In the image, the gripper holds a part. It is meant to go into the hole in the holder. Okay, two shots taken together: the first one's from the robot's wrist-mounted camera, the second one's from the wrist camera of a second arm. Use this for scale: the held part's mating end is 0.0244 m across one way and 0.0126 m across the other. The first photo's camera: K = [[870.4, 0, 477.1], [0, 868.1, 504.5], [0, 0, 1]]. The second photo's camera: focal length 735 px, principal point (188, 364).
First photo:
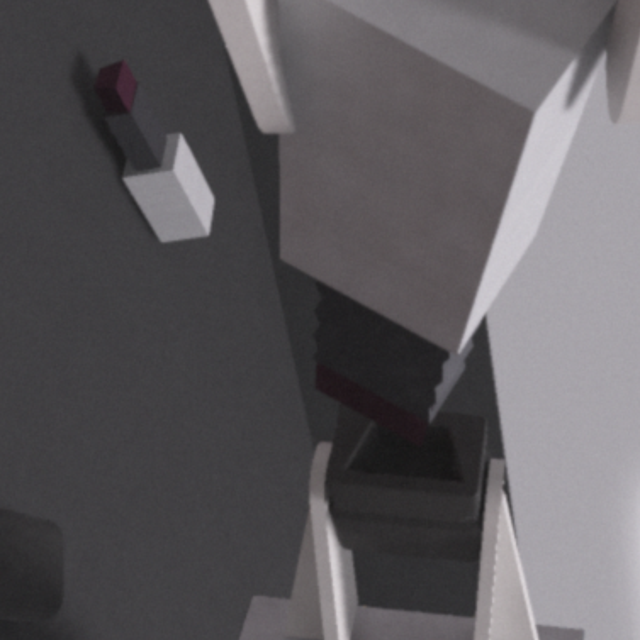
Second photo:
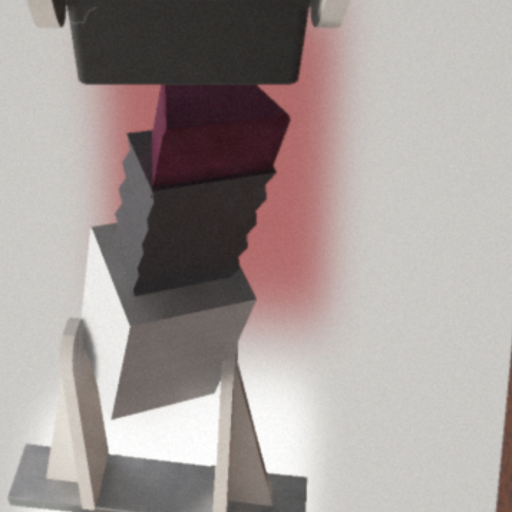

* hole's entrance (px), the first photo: (407, 448)

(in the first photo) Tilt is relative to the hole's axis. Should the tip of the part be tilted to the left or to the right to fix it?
The tip should be tilted to the right.

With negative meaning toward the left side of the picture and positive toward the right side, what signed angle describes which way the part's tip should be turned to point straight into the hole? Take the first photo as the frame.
+10°
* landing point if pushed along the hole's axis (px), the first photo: (387, 430)
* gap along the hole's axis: 13.5 mm
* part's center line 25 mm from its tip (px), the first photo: (397, 325)

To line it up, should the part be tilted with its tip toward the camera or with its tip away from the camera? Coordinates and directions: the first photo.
Tilt it 2° with its tip toward the camera.

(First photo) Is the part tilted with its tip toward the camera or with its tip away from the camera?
It's tilted 2° with its tip away from the camera.
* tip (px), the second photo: (216, 97)

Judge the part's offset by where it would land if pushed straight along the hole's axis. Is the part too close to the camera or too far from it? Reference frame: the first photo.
Too far

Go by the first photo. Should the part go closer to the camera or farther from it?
Closer
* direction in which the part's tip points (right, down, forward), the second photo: [0.18, -0.51, -0.84]
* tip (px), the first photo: (382, 397)

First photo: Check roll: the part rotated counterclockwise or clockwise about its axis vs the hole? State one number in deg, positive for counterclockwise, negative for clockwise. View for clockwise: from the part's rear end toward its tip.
-21
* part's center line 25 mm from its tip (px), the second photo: (190, 198)
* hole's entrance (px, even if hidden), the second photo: (188, 42)
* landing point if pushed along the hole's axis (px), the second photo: (219, 26)
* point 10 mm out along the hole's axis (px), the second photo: (188, 96)
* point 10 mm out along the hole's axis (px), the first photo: (405, 425)

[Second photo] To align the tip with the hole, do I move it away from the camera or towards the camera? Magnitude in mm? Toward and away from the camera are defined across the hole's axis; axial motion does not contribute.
4.1 mm towards
